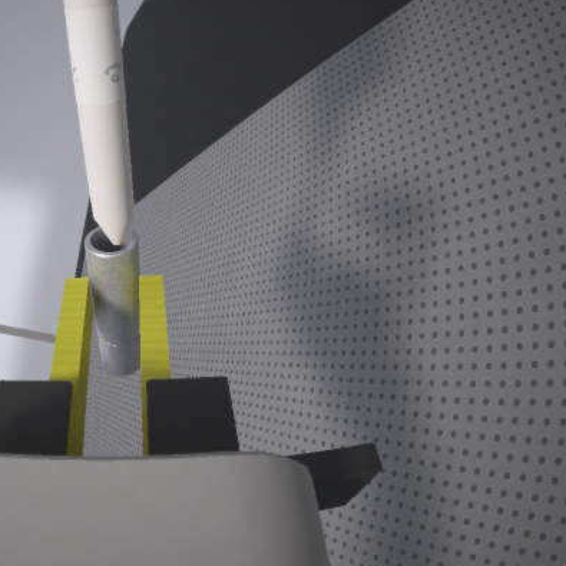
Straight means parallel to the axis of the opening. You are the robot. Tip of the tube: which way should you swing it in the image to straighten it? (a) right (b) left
b
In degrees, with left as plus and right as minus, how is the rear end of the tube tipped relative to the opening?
+2°
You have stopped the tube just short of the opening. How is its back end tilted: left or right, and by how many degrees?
Left, 2°
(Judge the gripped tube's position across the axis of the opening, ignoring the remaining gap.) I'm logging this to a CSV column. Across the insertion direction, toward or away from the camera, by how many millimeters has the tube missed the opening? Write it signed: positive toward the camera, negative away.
4
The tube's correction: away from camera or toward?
Away from the camera.
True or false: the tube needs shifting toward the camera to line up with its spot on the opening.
False
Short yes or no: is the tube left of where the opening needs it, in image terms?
No
